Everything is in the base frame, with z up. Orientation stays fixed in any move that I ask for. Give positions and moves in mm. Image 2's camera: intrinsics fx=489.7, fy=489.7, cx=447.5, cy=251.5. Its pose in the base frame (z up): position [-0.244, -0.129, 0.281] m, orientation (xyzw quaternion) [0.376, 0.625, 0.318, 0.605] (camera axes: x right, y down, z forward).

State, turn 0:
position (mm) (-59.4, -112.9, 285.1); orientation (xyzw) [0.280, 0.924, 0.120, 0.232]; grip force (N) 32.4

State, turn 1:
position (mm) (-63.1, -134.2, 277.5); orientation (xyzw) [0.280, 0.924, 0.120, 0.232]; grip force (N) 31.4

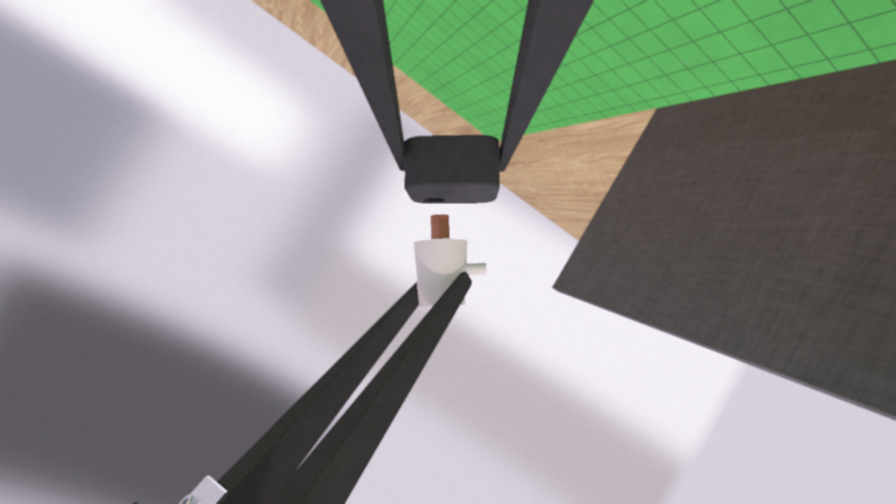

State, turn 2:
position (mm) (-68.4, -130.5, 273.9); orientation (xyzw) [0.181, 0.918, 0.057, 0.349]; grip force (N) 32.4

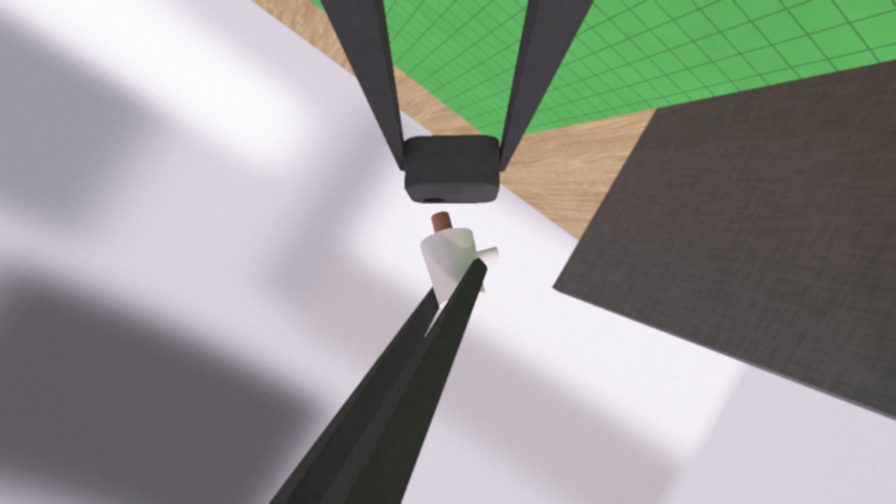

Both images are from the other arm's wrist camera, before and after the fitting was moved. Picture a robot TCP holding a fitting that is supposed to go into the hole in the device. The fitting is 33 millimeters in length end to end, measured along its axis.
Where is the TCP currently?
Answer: (-68.4, -130.5, 273.9)
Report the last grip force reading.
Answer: 32.4 N
